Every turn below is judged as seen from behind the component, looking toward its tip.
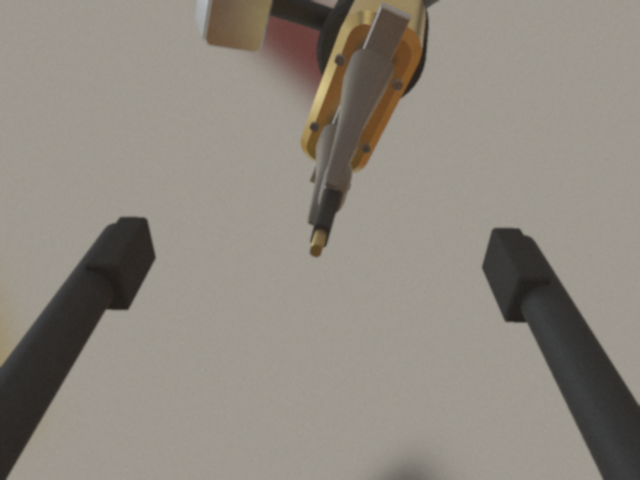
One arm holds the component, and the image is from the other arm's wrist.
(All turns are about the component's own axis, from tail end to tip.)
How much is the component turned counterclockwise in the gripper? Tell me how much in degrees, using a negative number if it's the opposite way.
-8
